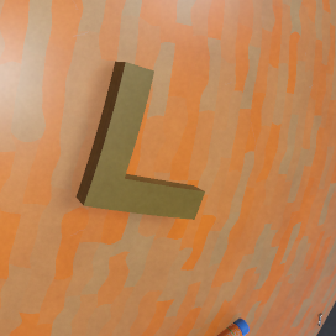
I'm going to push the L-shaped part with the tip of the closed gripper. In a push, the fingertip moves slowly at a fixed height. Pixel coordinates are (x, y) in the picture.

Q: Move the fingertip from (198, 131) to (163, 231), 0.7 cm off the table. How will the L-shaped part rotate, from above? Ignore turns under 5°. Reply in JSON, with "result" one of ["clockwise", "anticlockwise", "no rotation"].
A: {"result": "clockwise"}

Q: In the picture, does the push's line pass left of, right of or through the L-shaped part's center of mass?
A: Right of it

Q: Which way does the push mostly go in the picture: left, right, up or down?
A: down
